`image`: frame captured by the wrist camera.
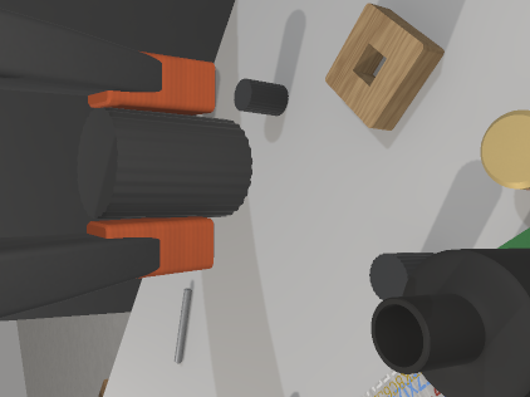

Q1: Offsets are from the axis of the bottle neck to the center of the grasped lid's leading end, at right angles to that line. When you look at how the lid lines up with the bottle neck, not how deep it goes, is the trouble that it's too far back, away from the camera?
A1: Yes

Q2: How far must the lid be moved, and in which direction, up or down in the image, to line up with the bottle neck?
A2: 37.5 mm down

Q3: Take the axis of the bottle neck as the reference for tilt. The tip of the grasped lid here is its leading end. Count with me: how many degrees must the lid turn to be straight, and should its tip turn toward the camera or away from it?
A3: 3 degrees, toward the camera.

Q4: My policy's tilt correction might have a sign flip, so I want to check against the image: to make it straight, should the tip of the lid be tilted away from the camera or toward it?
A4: The tip should be tilted toward the camera.

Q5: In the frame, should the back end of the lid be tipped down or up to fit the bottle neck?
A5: up

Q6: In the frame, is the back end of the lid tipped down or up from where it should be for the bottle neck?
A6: down

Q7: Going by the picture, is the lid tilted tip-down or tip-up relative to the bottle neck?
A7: tip-up
